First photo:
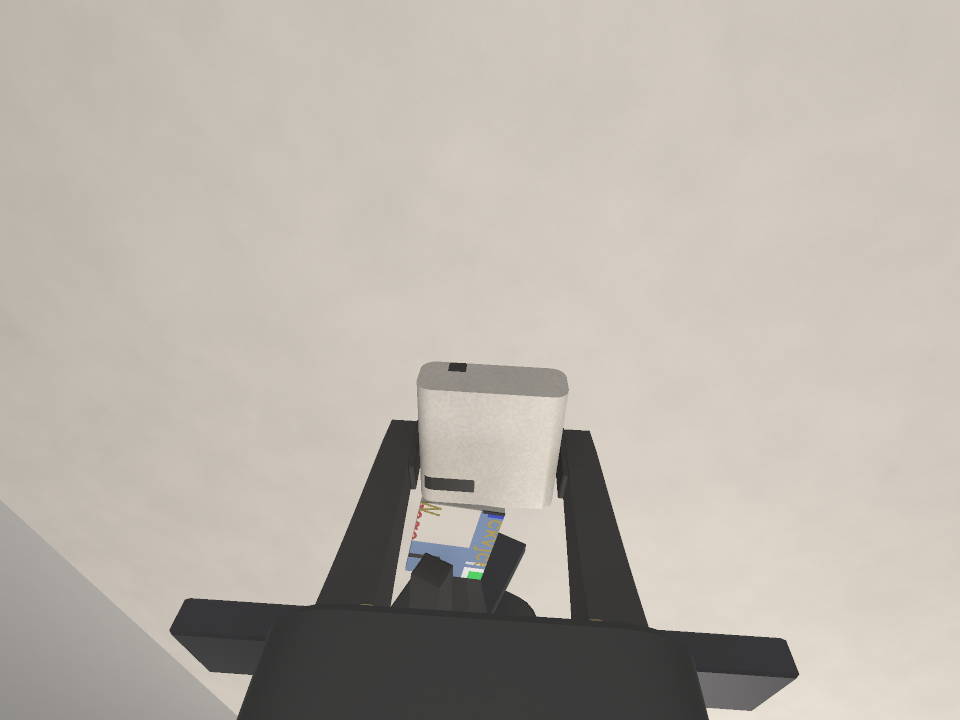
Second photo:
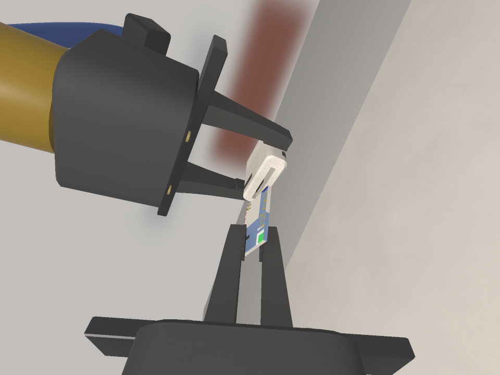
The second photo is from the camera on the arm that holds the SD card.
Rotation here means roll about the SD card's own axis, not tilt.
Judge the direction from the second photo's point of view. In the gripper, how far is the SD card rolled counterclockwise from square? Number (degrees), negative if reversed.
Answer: -27
